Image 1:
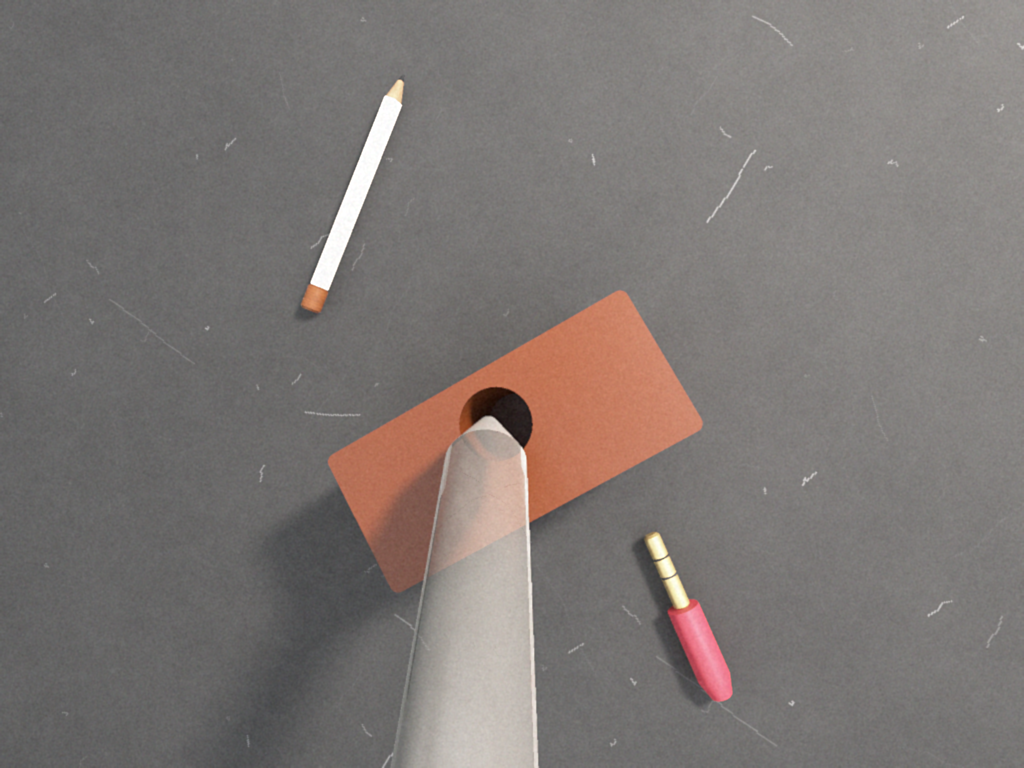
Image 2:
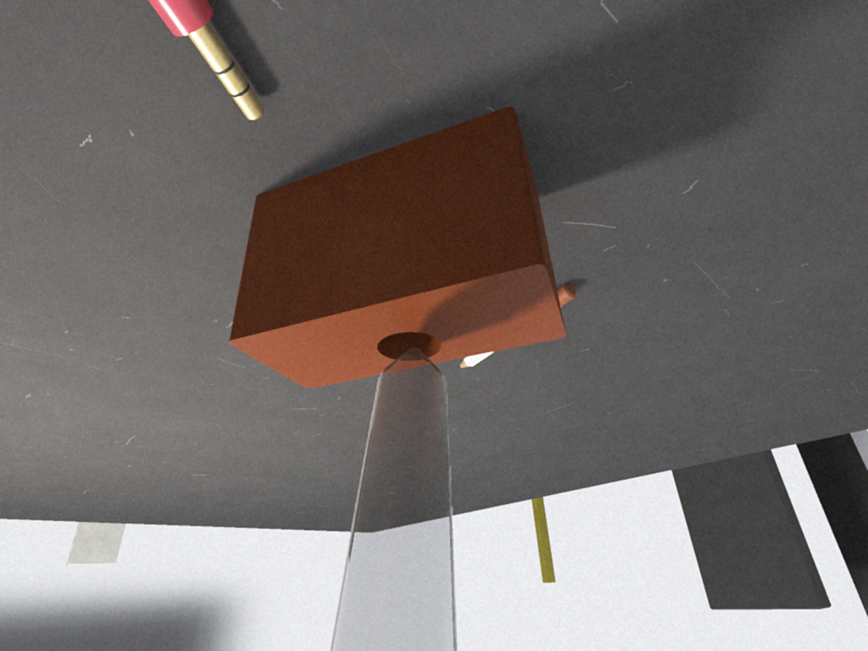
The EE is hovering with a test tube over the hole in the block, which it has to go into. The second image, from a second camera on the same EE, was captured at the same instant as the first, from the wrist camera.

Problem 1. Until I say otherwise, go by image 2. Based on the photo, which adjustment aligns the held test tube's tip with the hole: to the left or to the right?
Left
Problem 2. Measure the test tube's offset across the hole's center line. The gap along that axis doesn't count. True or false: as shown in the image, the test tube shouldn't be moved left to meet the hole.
False
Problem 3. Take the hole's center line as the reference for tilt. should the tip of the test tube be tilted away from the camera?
no
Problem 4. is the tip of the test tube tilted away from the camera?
yes
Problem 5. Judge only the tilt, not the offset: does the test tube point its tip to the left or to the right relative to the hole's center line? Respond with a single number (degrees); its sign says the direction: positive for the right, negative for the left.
3.0
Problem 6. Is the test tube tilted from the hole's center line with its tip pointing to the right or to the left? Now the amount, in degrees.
Right, 3.0°
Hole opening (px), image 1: [495, 423]
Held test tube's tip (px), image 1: [488, 424]
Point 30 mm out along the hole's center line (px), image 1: [476, 425]
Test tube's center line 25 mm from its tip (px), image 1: [484, 475]
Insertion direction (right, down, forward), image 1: [0.13, 0.05, 0.99]
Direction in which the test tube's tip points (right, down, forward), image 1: [0.00, -0.48, 0.88]
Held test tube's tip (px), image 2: [414, 354]
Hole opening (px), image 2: [409, 347]
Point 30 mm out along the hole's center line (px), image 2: [411, 430]
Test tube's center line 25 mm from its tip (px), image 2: [411, 397]
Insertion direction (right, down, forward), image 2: [-0.04, -0.87, 0.49]
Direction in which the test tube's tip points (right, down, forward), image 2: [0.00, -0.48, 0.88]
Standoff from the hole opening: 2.7 mm
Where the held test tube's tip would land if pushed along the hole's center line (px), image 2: [414, 347]
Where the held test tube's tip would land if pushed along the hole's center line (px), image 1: [490, 423]
